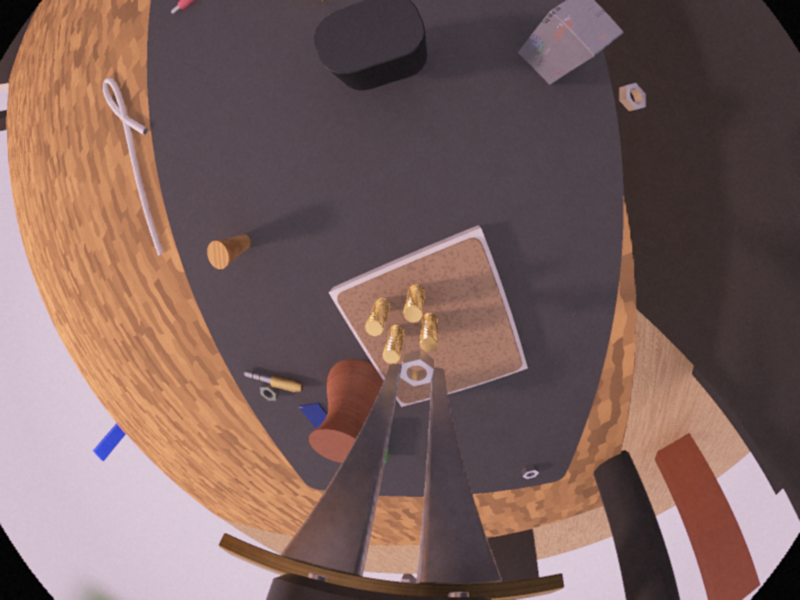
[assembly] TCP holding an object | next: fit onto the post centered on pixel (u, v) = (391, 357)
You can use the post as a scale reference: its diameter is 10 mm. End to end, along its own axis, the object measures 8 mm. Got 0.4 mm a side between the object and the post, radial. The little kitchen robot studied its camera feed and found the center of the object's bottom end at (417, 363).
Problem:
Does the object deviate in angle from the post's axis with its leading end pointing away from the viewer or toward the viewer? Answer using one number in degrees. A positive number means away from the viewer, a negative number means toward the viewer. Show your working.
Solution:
Leading end at (417, 363)
10 mm back along its center line: (416, 375)
If it were straight, that would be at (416, 375)
The difference has a component of 0.0 px toward the viewer
At about 1.48 px/mm, that's 0.0 / 1.48 = 0.0 mm
Its back end leans asin(0.0 / 10) = 0° that way
Answer: 0

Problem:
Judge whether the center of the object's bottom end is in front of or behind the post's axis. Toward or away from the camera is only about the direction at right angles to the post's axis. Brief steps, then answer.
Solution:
Leading end at (417, 363), post at (391, 357)
Gap along the axis ≈ 6.1 mm
Pushed straight on, it lands at (418, 356)
Its miss has a component of 5.5 px toward the viewer
Scale that way ≈ 1.41 px/mm
Offset = 5.5 / 1.41 = 3.9 mm
Answer: in front

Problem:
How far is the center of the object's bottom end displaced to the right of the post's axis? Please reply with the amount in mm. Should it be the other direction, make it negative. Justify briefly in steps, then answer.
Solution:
Leading end at (417, 363), post at (391, 357)
Gap along the axis ≈ 6.1 mm
Pushed straight on, it lands at (418, 356)
Its miss has a component of 26.7 px to the right
Scale that way ≈ 1.8 px/mm
Offset = 26.7 / 1.8 = 14.8 mm
Answer: +14.8
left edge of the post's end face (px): (382, 355)
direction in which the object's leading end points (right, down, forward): [0.11, -0.41, 0.91]
